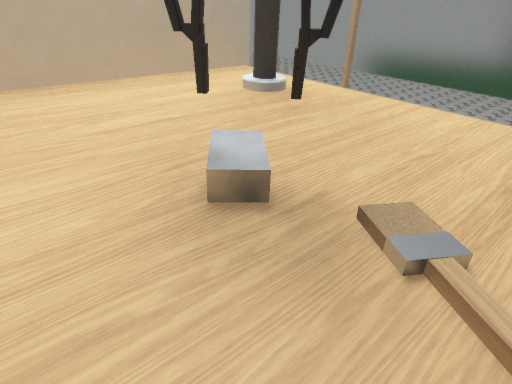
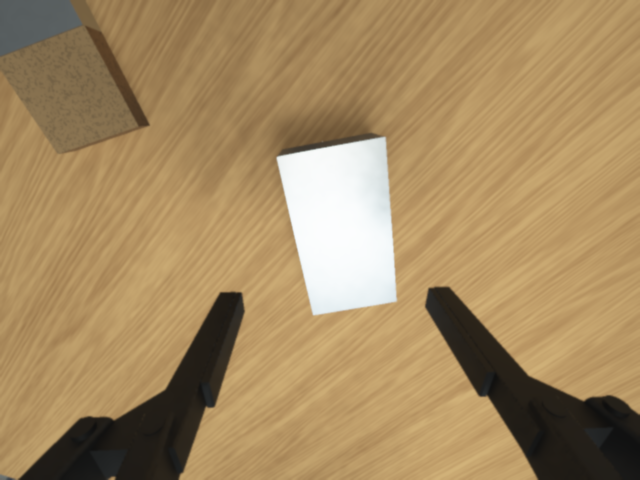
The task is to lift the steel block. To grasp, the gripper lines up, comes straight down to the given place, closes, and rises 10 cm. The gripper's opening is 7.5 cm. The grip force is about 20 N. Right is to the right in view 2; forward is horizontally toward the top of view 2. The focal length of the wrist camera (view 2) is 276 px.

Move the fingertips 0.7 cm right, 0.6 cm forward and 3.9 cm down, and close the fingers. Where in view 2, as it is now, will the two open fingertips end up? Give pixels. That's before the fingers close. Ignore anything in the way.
(271, 245) and (412, 242)

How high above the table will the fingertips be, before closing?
4.2 cm

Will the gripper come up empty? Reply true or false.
true

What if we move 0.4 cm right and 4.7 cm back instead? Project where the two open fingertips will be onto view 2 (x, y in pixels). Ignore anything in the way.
(263, 381) and (419, 375)

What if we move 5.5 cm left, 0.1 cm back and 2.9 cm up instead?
(43, 368) and (290, 360)

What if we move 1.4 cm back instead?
(247, 329) and (420, 324)

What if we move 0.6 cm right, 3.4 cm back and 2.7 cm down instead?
(272, 321) and (408, 317)

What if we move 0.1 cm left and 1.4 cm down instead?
(249, 282) and (413, 278)

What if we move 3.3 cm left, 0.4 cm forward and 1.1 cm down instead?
(170, 279) and (344, 275)

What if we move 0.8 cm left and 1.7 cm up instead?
(210, 333) and (423, 327)

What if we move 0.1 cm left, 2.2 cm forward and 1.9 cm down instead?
(244, 233) and (415, 230)
